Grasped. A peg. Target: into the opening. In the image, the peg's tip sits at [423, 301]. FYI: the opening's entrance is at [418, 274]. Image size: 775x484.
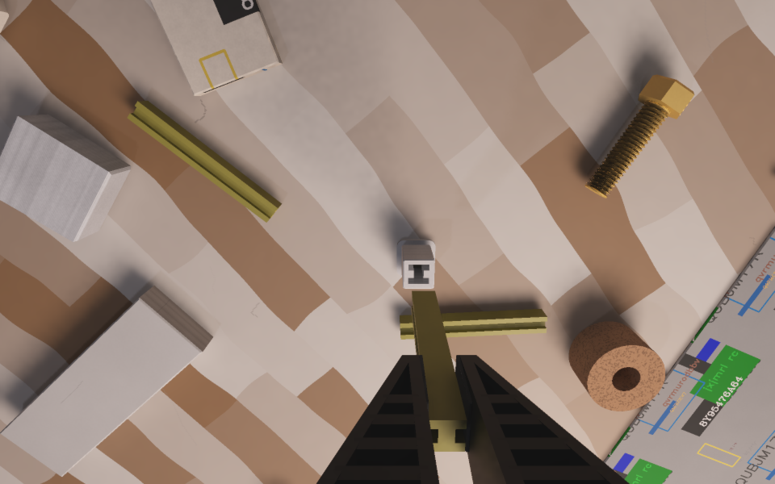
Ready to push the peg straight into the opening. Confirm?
Yes. It's lined up and straight, so push it straight in.
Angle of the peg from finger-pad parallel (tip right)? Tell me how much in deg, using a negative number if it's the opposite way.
0.0
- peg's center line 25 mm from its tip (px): [429, 338]
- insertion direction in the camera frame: [0.00, -0.31, 0.95]
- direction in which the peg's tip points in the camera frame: [0.00, -0.31, 0.95]
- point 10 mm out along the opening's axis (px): [420, 284]
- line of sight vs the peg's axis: 25.7°
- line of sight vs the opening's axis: 22.3°
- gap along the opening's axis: 24.6 mm
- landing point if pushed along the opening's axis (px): [418, 274]
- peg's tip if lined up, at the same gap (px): [423, 301]
